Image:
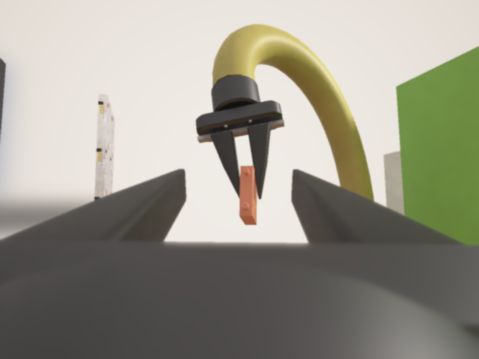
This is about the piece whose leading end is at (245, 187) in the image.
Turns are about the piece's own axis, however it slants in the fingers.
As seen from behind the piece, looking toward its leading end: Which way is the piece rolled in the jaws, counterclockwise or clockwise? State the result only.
counterclockwise
